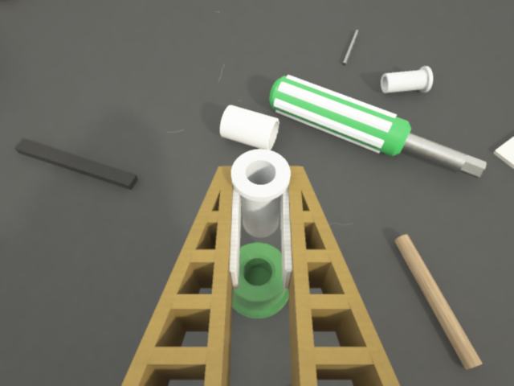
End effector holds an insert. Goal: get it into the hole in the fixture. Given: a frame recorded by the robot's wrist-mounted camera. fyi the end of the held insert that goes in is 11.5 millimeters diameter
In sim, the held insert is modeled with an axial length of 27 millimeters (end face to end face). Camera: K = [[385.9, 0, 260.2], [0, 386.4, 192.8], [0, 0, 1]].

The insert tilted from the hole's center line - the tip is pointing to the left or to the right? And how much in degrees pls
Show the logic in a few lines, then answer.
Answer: Tip at (260, 221)
20 mm back along its center line: (260, 186)
If it were straight, that would be at (260, 187)
The difference has a component of 0.0 px to the left
At about 3.62 px/mm, that's 0.0 / 3.62 = 0.0 mm
Its rear end leans asin(0.0 / 20) = 0° that way
Final answer: 0°

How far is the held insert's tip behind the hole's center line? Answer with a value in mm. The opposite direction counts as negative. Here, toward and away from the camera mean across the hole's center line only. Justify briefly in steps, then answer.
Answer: Tip at (260, 221), hole at (257, 270)
Gap along the axis ≈ 45.0 mm
Pushed straight in, it lands at (260, 272)
Its miss has a component of 1.6 px toward the viewer
Scale that way ≈ 2.28 px/mm
Offset = 1.6 / 2.28 = 0.7 mm
Final answer: -0.7

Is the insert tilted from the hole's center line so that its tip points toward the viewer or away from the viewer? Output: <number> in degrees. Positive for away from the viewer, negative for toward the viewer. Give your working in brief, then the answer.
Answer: If it were straight, the insert would be seen about 28° from end-on
It's seen about 29° from end-on
Its rear end leans 29 - 28 = 1° away from the viewer, so its tip points toward the viewer
Final answer: -1

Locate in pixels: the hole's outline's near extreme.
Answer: (257, 285)

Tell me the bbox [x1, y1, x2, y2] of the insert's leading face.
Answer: [242, 206, 278, 237]

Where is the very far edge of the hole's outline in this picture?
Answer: (257, 256)

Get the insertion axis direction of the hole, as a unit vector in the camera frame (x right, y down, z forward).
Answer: [0.00, 0.53, 0.85]

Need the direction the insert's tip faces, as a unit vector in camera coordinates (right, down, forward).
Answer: [0.00, 0.54, 0.84]
